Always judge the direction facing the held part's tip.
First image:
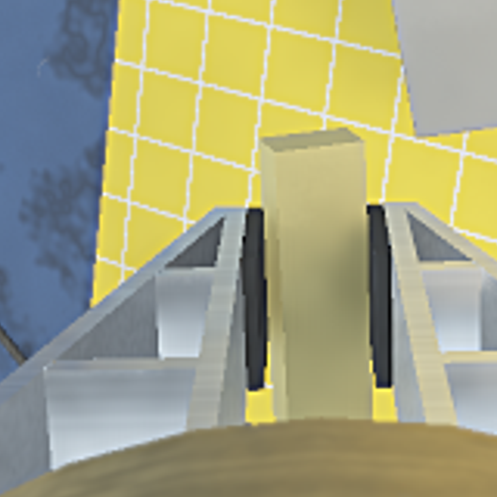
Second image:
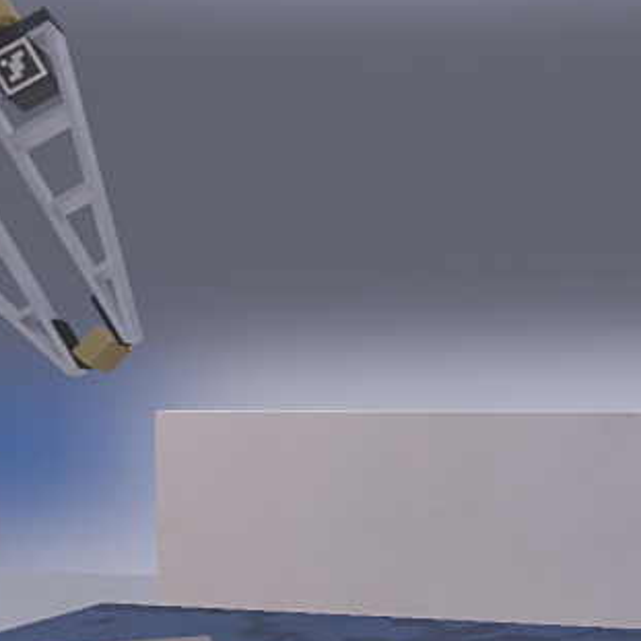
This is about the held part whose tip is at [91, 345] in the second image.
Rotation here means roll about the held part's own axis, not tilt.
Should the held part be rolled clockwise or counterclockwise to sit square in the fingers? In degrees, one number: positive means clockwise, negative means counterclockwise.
17.5
